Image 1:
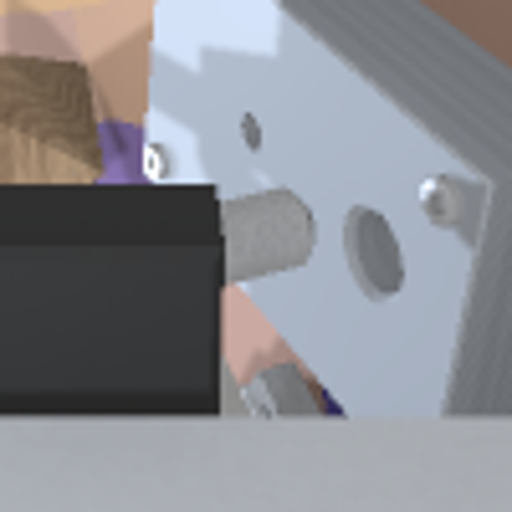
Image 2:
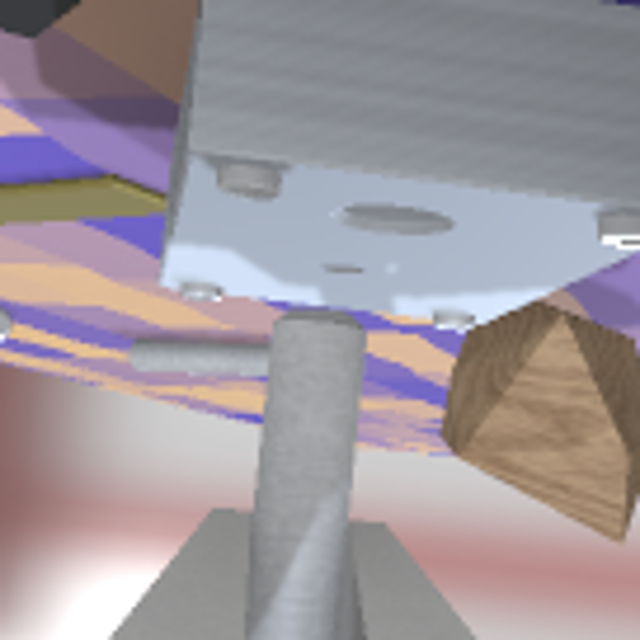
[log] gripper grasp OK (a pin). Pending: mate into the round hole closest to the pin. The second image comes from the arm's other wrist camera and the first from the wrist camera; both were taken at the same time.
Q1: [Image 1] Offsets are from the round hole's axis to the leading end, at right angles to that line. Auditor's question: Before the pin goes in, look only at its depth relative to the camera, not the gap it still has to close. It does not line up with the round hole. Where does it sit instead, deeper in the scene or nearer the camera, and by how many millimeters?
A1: Nearer the camera, 2 mm
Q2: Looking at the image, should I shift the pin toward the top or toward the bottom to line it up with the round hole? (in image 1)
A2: Shift it toward the bottom of the image.
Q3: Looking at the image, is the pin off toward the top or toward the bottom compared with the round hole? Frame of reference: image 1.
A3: It's off toward the top of the image.
